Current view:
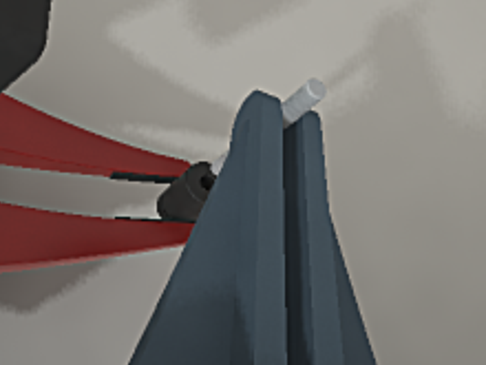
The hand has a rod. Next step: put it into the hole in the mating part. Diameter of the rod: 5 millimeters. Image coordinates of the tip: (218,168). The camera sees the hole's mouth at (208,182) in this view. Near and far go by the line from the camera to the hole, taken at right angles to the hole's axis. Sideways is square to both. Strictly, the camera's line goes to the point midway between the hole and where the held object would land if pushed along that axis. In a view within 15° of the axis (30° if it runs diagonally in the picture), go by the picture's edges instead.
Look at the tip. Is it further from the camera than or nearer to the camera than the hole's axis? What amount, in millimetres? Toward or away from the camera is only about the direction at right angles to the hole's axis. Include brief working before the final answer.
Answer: Tip at (218,168), hole at (208,182)
Gap along the axis ≈ 15.6 mm
Pushed straight in, it lands at (197,187)
Its miss has a component of 11.1 px nearer to the camera
Scale that way ≈ 2.68 px/mm
Offset = 11.1 / 2.68 = 4.1 mm
Answer: 4.1 mm nearer
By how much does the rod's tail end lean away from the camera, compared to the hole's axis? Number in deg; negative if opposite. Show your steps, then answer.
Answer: If it were straight, the rod would be seen about 34° from end-on
It's seen about 29° from end-on
Its tail end leans 34 - 29 = 5° nearer to the camera, so its tip points further from the camera
Answer: -5
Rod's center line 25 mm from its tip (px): (256,139)
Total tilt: 6 degrees
